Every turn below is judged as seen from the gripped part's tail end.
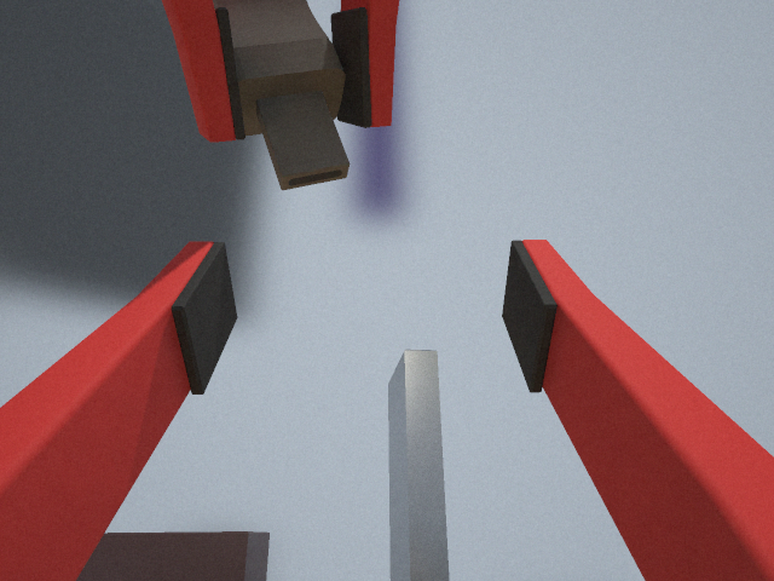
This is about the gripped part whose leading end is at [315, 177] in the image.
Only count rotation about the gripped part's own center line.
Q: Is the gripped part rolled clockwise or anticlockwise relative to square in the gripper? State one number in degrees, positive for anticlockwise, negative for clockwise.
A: -5

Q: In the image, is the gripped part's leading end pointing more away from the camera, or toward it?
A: Toward

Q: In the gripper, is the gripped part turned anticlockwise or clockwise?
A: Clockwise
